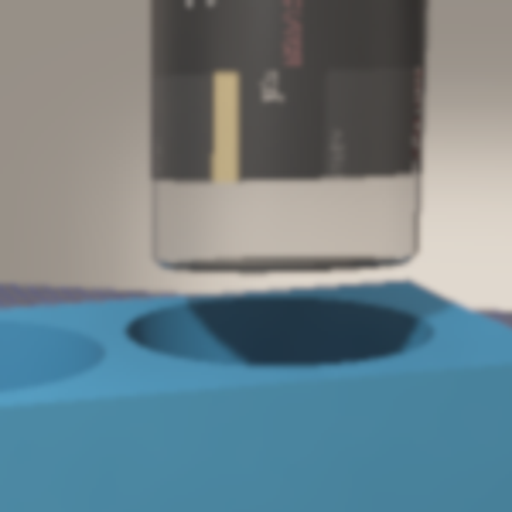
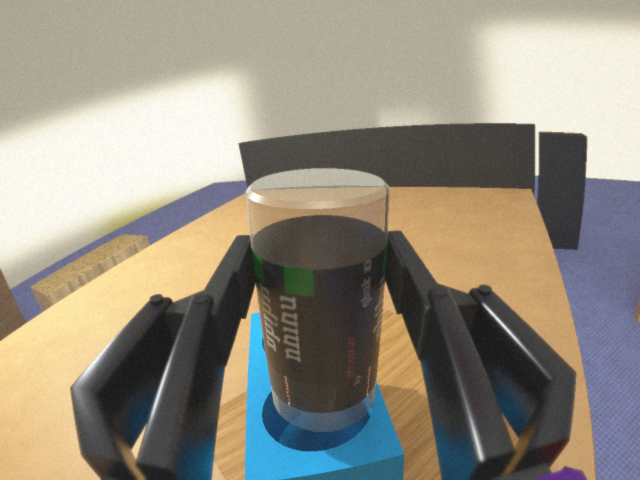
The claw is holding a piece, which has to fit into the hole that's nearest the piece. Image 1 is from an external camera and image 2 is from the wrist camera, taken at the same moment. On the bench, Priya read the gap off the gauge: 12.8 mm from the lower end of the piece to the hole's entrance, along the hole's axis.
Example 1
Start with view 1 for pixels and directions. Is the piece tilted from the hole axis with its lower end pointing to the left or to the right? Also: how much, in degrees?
Right, 1 deg
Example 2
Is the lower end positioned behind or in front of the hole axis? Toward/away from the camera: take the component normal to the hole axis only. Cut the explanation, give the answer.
Behind
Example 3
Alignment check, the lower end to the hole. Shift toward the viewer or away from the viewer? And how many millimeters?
Toward, 7 mm
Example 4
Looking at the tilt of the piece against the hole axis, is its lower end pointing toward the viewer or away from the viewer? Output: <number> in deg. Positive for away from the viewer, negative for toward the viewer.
-7
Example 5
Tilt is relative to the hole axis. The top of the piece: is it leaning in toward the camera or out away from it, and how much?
Out away from the camera, 7 degrees
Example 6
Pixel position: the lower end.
(284, 264)
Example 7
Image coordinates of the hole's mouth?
(278, 329)
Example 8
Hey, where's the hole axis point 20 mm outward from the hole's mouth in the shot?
(281, 236)
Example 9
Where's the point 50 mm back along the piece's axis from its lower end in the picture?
(288, 19)
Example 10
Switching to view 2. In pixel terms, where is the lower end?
(323, 394)
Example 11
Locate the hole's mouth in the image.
(316, 406)
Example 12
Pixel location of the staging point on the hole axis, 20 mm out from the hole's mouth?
(310, 384)
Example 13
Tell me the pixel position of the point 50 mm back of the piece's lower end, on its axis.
(321, 326)
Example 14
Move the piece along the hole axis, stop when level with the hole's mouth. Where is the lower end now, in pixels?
(326, 407)
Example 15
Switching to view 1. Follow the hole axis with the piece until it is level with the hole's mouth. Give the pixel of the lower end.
(281, 322)
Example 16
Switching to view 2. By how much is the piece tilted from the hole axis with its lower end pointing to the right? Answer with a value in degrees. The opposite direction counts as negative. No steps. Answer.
-7
